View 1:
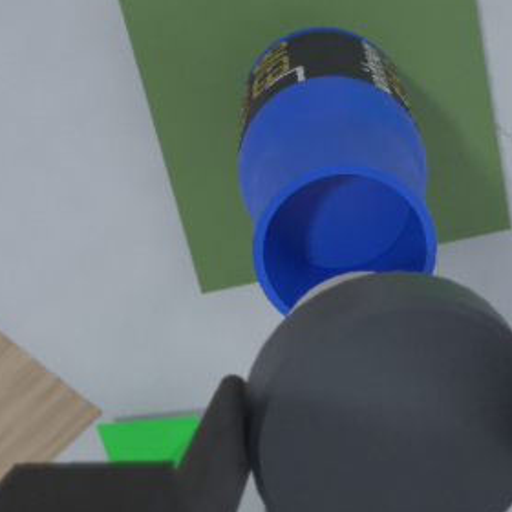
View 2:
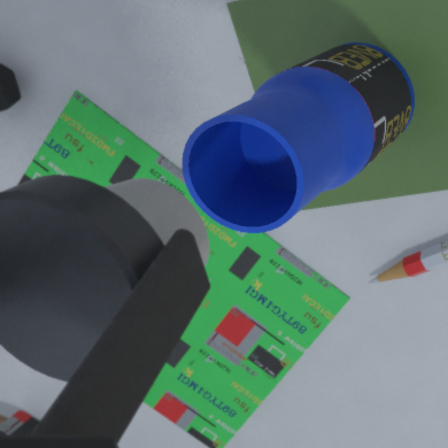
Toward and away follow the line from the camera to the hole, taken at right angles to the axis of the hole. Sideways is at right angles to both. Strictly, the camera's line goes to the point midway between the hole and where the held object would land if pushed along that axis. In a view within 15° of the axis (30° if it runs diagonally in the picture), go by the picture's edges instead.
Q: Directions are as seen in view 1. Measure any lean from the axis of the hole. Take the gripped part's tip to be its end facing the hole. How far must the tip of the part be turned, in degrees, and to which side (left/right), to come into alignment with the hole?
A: 8 degrees, right
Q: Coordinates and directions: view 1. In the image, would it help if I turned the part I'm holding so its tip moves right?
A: Yes
